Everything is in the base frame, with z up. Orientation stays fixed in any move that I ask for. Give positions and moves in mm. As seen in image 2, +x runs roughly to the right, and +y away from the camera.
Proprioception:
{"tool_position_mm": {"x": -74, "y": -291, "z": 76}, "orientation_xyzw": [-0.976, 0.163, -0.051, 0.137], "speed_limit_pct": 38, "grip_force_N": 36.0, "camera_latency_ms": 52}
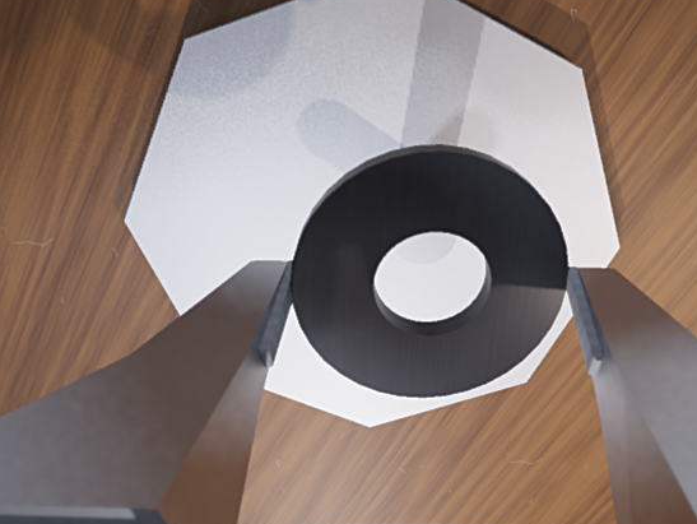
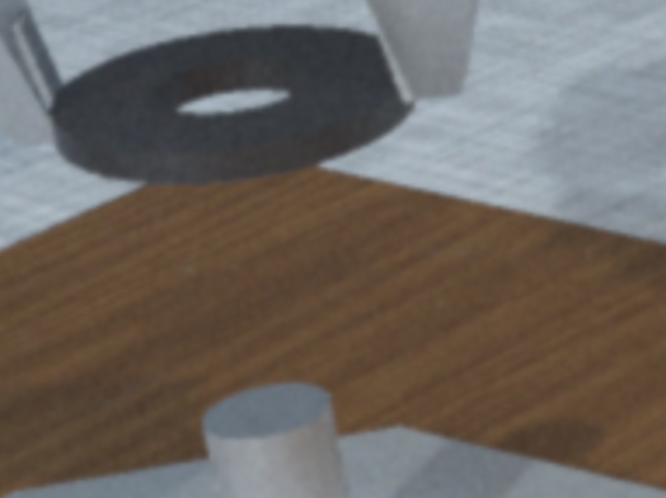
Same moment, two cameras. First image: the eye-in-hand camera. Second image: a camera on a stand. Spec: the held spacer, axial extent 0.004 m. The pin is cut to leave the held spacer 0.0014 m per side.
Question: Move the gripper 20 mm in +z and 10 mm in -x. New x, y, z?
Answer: {"x": -84, "y": -291, "z": 96}

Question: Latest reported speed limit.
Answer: 38%

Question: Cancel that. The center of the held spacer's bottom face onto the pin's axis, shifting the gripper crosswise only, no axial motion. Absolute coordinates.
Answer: {"x": -77, "y": -300, "z": 76}
